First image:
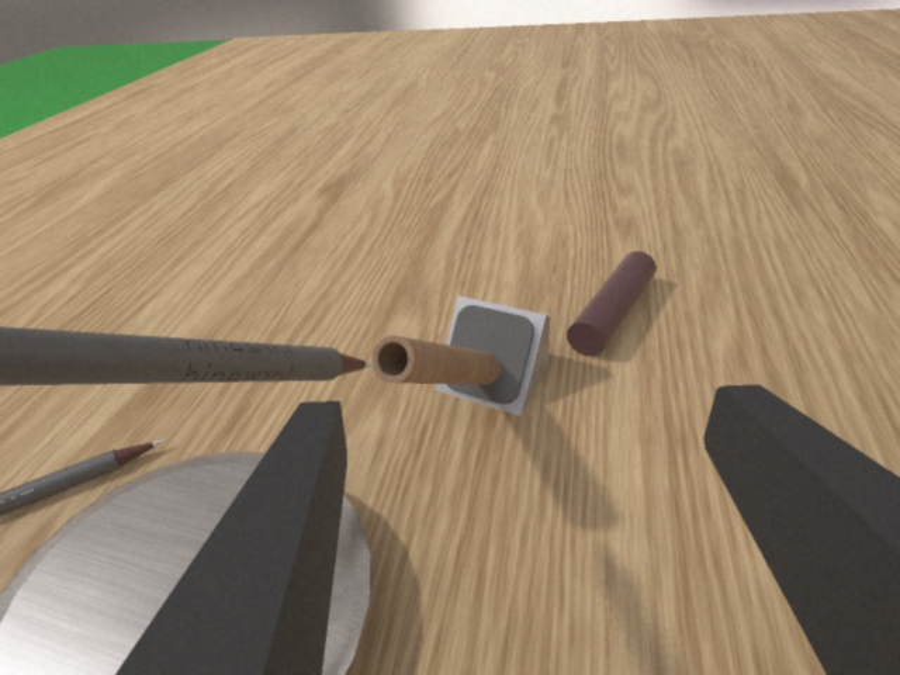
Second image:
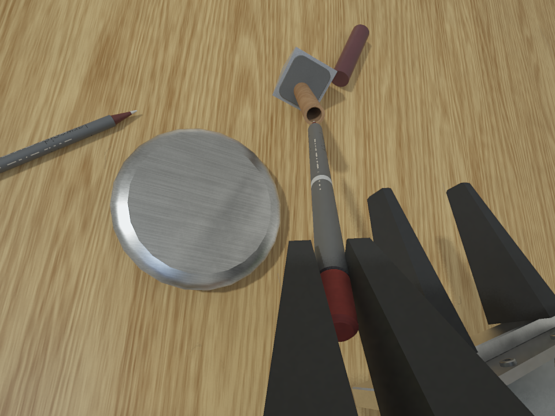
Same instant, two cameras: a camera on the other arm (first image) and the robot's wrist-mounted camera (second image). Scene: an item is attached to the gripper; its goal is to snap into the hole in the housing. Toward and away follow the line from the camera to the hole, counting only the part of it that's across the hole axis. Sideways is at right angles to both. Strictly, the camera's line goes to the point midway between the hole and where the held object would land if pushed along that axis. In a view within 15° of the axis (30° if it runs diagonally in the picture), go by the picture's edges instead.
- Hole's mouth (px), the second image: [314, 114]
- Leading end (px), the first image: [372, 365]
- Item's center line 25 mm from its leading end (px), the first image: [298, 363]
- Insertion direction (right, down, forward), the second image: [-0.04, -0.50, 0.87]
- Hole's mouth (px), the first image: [392, 359]
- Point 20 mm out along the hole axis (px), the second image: [319, 124]
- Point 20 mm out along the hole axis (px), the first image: [349, 355]
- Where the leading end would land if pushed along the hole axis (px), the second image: [312, 117]
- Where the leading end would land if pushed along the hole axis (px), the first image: [389, 366]
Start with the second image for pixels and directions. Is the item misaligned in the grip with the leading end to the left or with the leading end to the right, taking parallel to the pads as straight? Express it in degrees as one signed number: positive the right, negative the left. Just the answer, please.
+6
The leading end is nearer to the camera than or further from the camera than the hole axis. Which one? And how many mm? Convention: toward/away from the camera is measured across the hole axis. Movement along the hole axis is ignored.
Further, 0.7 mm
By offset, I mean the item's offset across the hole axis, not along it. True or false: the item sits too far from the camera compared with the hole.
True
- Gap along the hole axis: 8.3 mm
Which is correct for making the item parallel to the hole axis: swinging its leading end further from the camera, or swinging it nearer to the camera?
Nearer
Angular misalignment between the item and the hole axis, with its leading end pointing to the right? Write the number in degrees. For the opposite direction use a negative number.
+5
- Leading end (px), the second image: [314, 121]
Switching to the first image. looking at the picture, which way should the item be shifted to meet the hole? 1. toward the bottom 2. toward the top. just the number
2
